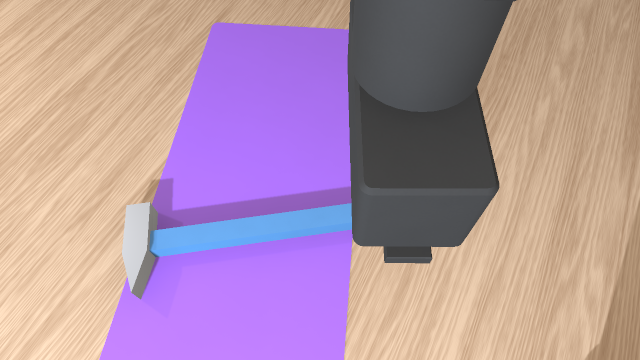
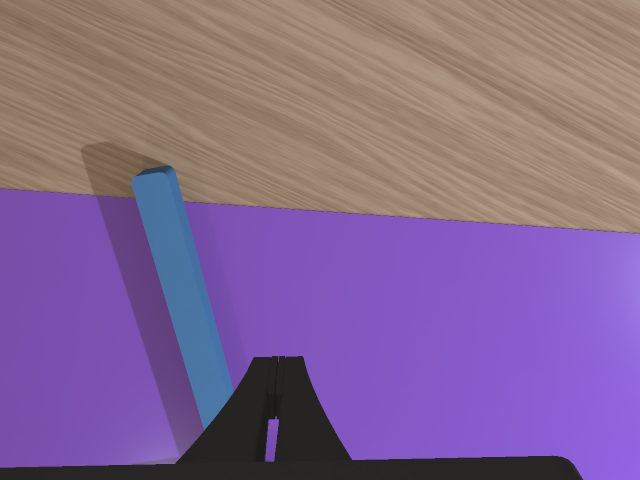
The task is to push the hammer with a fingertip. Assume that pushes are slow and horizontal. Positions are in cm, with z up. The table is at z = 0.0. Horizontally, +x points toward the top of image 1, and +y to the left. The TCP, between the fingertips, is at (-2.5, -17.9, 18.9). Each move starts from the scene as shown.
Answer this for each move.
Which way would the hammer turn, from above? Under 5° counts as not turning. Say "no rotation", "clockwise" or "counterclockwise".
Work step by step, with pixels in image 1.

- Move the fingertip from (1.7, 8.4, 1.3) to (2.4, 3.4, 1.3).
Center of mass: (157, 239)
Path: (88, 249) to (142, 242)
Looking along the push, its line passes 0.1 cm right of the center of mass.
That leaves almost no lever to turn it.
Answer: no rotation

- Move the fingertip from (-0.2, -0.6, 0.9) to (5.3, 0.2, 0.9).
Center of mass: (157, 239)
Path: (178, 269) to (180, 216)
Looking along the push, its line passes 2.1 cm right of the center of mass.
Pushing on the right turns it counterclockwise.
Answer: counterclockwise

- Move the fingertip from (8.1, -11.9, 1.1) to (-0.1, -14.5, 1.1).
Center of mass: (157, 239)
Path: (300, 190) to (325, 266)
Looking along the push, its line passes 14.9 cm left of the center of mass.
Pushing on the left turns it clockwise.
Answer: clockwise

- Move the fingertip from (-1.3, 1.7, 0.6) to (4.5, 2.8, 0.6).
Center of mass: (157, 239)
Path: (153, 281) to (153, 225)
Looking along the push, its line passes 0.5 cm left of the center of mass.
Pushing on the left turns it clockwise.
Answer: clockwise

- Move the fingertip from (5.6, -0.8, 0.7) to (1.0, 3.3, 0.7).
Center of mass: (157, 239)
Path: (190, 215) to (141, 258)
Looking along the push, its line passes 0.1 cm left of the center of mass.
The fingertip meets that side 50° from head-on, so it slides along it, and the force ends up left of the center of mass.
That turns it clockwise.
Answer: clockwise

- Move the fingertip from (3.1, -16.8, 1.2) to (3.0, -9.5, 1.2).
Center of mass: (157, 239)
Path: (348, 234) to (273, 235)
Looking along the push, its line passes 0.1 cm right of the center of mass.
That leaves almost no lever to turn it.
Answer: no rotation

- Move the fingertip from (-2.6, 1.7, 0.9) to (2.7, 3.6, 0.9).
Center of mass: (157, 239)
Path: (149, 294) to (141, 241)
Looking along the push, its line passes 1.6 cm left of the center of mass.
Pushing on the left turns it clockwise.
Answer: clockwise

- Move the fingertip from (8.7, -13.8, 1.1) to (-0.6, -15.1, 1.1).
Center of mass: (157, 239)
Path: (318, 185) to (332, 271)
Looking along the push, its line passes 16.4 cm left of the center of mass.
Pushing on the left turns it clockwise.
Answer: clockwise
